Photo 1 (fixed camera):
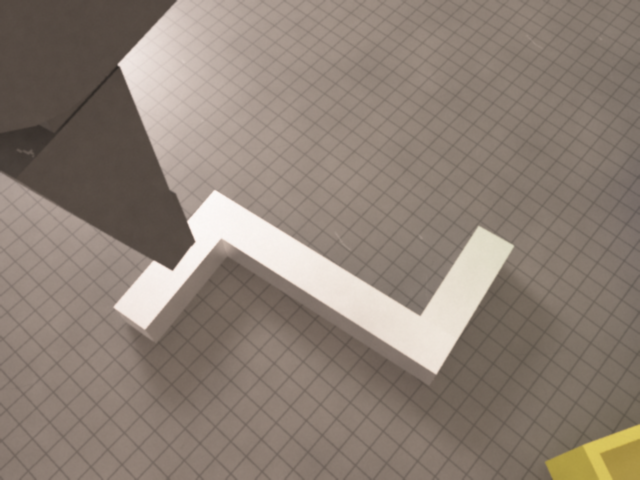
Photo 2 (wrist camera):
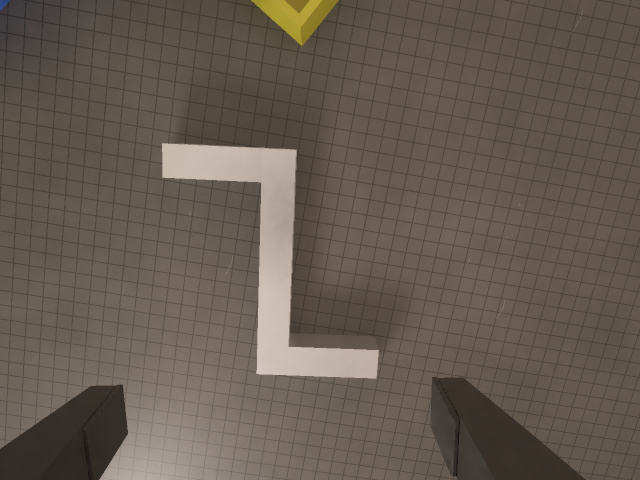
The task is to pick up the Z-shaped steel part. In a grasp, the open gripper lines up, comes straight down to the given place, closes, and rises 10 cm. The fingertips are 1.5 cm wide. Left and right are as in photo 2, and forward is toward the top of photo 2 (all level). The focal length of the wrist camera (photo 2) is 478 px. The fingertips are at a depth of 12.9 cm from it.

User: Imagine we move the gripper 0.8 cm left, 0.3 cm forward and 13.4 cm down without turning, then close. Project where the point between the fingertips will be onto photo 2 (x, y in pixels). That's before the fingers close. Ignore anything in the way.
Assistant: [280, 265]

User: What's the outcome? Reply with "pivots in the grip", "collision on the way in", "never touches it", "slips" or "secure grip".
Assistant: secure grip
